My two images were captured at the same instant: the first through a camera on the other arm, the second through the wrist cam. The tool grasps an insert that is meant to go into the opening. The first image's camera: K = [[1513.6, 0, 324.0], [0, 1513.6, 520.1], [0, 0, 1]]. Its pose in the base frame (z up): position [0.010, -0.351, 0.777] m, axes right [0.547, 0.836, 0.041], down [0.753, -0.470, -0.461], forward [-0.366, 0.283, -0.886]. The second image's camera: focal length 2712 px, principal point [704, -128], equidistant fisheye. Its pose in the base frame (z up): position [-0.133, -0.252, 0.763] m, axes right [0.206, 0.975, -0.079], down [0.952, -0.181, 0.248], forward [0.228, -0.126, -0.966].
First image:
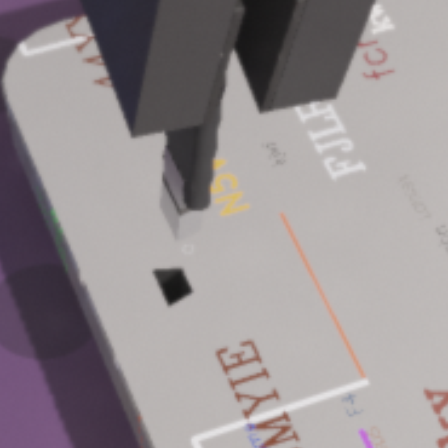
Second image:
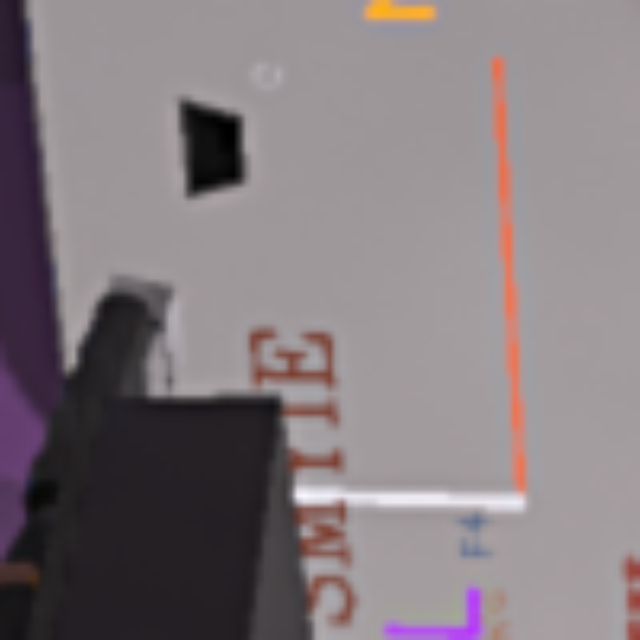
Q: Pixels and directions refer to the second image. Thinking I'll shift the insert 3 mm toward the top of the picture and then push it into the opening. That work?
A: No. Tilt the insert's tail end 7° to the left, pivoting on its tip. Then make that move, and push it straight in.

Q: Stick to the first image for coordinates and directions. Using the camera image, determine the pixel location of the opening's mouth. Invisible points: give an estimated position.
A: [173, 284]

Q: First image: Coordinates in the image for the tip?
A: [181, 222]

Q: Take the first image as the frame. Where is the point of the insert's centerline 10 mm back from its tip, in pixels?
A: [188, 160]

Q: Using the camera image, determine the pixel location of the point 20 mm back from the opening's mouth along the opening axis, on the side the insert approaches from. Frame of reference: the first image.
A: [165, 176]

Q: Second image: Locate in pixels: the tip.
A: [150, 319]

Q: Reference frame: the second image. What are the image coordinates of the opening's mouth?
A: [213, 148]

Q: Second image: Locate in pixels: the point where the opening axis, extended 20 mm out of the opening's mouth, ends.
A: [113, 288]

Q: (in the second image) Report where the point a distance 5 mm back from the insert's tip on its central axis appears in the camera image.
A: [135, 360]

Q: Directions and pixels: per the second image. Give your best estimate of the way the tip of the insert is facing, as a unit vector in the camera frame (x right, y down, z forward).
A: [-0.05, -0.25, 0.97]

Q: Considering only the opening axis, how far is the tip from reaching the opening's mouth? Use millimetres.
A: 16 mm

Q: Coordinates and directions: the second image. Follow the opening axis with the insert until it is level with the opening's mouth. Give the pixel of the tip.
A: [224, 207]

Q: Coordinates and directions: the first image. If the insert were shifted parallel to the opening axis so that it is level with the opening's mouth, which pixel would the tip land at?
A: [186, 305]
